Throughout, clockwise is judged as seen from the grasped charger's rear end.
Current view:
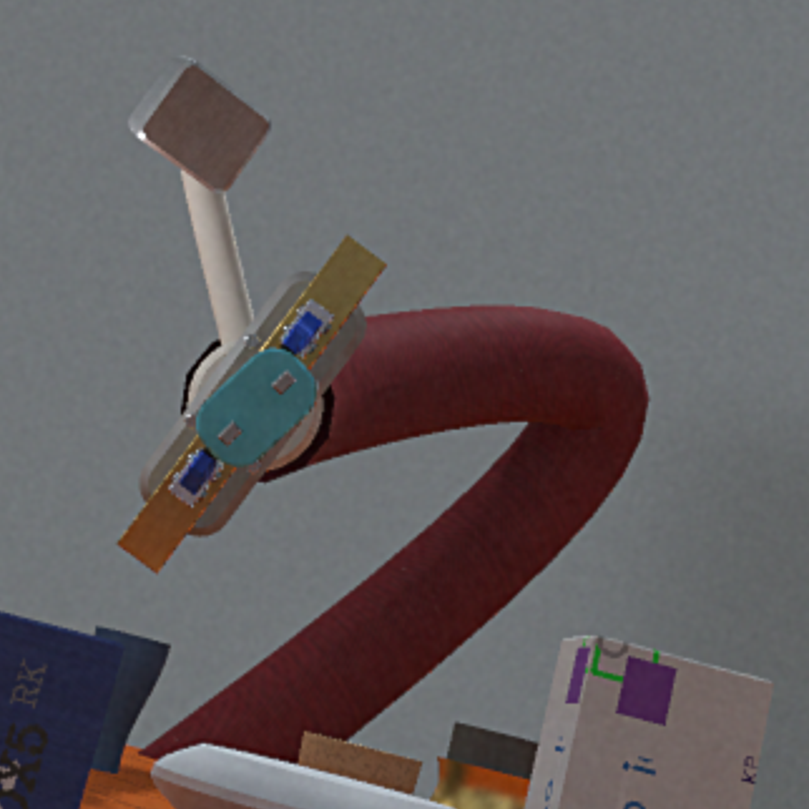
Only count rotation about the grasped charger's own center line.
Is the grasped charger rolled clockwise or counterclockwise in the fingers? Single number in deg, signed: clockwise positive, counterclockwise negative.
-10

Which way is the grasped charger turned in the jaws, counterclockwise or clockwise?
counterclockwise
